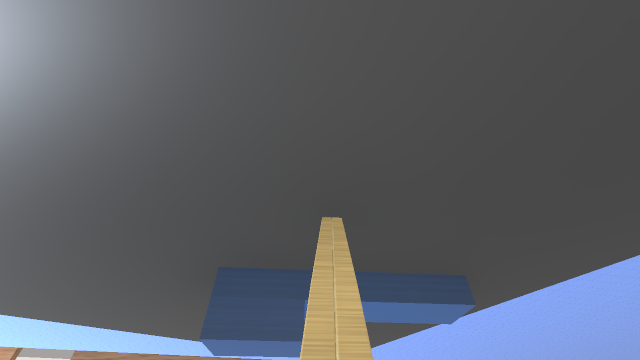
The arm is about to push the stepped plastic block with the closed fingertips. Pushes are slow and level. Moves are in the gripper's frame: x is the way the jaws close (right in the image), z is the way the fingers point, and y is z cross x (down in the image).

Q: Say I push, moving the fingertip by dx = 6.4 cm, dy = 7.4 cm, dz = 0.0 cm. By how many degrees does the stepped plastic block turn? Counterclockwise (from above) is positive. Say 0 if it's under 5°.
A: -12
